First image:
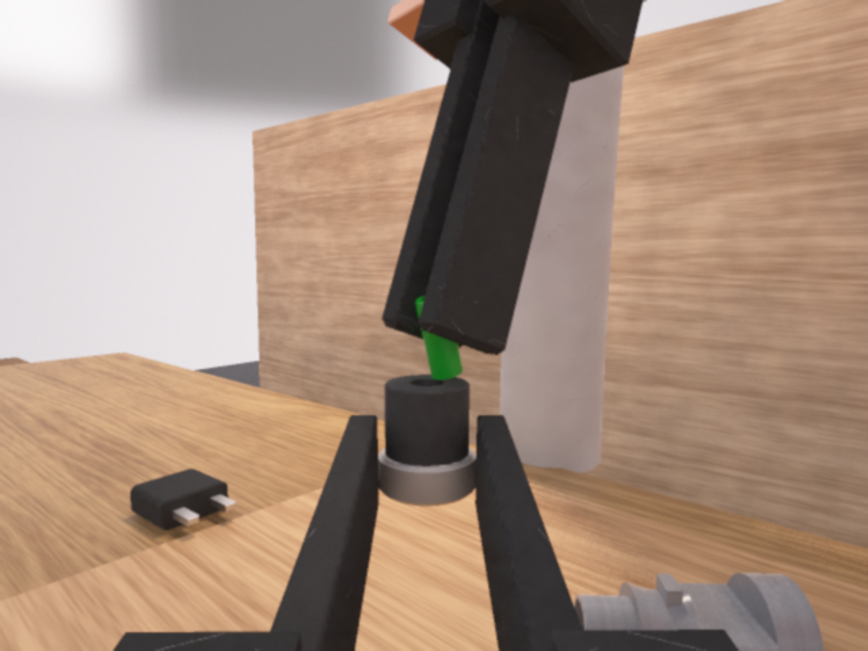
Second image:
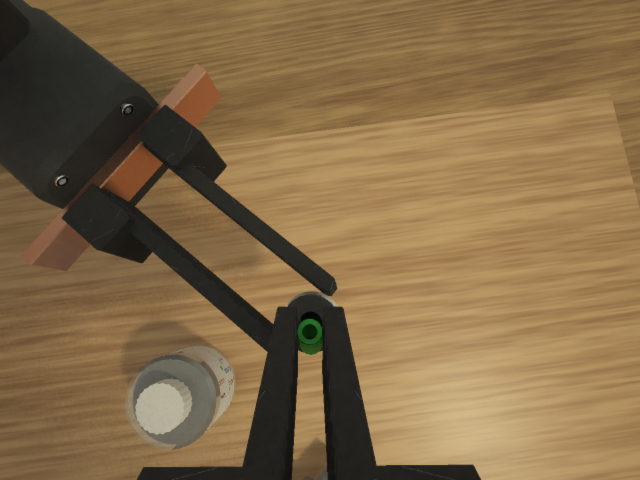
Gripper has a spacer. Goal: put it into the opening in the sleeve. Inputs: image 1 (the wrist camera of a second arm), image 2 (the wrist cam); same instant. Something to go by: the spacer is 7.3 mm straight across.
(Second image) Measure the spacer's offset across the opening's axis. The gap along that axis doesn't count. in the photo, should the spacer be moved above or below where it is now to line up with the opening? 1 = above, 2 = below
1

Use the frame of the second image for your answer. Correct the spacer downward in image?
No

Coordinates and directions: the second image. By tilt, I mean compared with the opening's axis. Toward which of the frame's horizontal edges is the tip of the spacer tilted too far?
Toward the bottom edge
